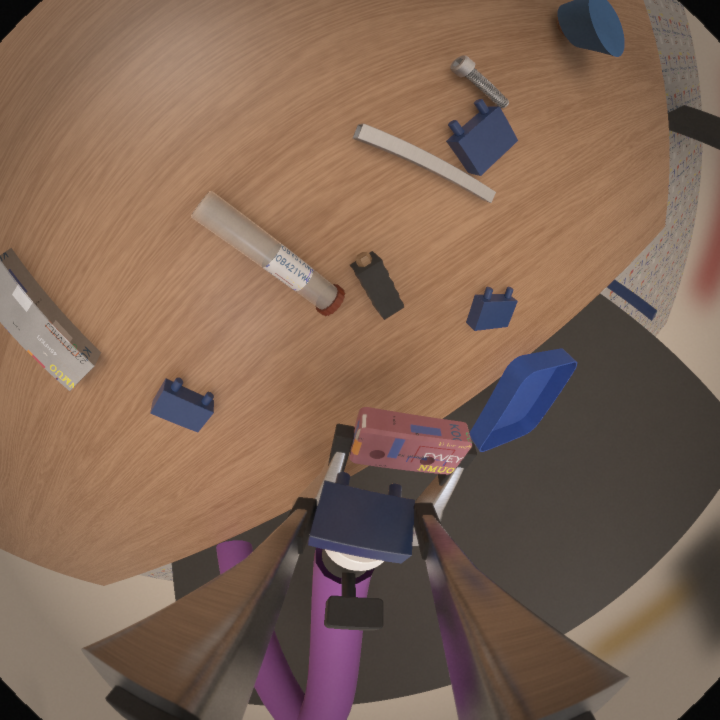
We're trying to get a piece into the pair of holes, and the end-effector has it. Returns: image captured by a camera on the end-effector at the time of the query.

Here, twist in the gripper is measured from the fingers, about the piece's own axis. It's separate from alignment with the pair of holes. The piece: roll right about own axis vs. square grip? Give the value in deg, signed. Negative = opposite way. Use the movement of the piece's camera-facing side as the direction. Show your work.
Across its leading end, its midline runs from [337, 473] to [401, 487]
Square in the fingers, that would run from [337, 476] to [402, 484]
So it's rolled about 11° right
Answer: +11
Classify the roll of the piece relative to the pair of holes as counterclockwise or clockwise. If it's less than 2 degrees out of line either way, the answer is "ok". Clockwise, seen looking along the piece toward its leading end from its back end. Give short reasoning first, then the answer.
Across its leading end, its midline runs from [337, 473] to [401, 487]
Matched to the pair of holes, that would run from [337, 473] to [401, 487]
So it's rolled about 0°
Answer: ok
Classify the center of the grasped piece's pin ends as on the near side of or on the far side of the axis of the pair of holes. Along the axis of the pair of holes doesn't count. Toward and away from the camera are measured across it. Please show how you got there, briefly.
Leading end at [369, 480], pair of holes at [402, 458]
Gap along the axis ≈ 10.4 mm
Pushed straight in, it lands at [370, 464]
Its miss has a component of 6.3 px to the far side
Scale that way ≈ 1.03 px/mm
Offset = 6.3 / 1.03 = 6.1 mm
Answer: Far side
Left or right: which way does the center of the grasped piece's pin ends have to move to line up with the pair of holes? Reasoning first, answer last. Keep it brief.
Leading end at [369, 480], pair of holes at [402, 458]
Gap along the axis ≈ 10.4 mm
Pushed straight in, it lands at [370, 464]
Its miss has a component of 32.4 px left
Scale that way ≈ 1.85 px/mm
Offset = 32.4 / 1.85 = 17.5 mm
Answer: Right
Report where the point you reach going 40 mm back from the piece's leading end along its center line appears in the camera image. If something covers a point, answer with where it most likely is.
[358, 550]
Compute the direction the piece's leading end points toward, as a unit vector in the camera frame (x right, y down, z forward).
[0.15, -0.57, 0.81]
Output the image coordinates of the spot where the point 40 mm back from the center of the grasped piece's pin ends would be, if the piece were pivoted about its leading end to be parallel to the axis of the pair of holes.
[366, 551]
